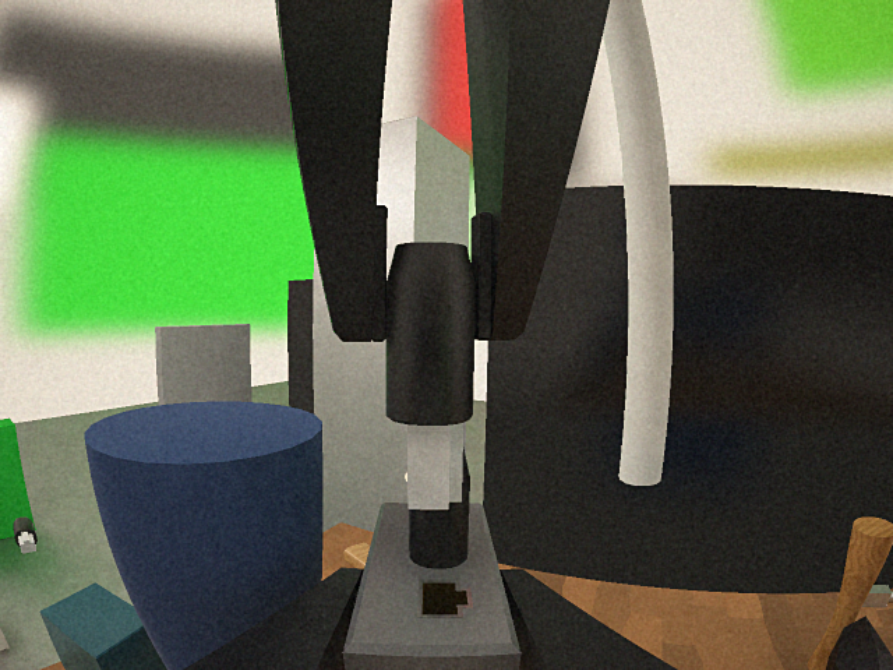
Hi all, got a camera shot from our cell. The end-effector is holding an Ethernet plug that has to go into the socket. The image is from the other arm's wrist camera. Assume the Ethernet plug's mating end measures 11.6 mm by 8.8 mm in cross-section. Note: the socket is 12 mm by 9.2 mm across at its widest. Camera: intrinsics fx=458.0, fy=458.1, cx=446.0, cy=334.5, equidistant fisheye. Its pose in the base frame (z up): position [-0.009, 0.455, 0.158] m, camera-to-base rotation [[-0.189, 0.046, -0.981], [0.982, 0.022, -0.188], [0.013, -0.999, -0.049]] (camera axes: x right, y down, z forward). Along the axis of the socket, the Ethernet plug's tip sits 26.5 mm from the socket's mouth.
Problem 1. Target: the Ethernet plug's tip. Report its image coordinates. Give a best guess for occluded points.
(429, 496)

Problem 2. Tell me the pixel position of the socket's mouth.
(439, 598)

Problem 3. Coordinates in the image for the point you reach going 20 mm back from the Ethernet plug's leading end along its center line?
(430, 384)

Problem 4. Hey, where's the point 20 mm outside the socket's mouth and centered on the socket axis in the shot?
(440, 514)

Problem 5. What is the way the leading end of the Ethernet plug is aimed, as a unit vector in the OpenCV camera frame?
[-0.01, 1.00, 0.05]

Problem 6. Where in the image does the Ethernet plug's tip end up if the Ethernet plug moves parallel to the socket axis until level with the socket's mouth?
(429, 615)

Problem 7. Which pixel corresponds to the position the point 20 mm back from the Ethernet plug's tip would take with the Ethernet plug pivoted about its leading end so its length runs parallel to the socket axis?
(430, 384)

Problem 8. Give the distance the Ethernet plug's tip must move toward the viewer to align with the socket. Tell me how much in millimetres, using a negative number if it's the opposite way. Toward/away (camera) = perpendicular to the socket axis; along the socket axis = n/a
-6.3

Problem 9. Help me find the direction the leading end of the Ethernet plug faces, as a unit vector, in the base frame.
[0.00, 0.00, -1.00]

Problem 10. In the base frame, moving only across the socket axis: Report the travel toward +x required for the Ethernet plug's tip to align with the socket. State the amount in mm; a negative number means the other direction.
-6.5

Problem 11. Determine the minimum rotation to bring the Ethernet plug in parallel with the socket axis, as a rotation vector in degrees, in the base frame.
[0, 0, 0]

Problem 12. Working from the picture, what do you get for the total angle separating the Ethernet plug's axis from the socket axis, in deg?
0

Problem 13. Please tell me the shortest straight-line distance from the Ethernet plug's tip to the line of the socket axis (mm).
6.6
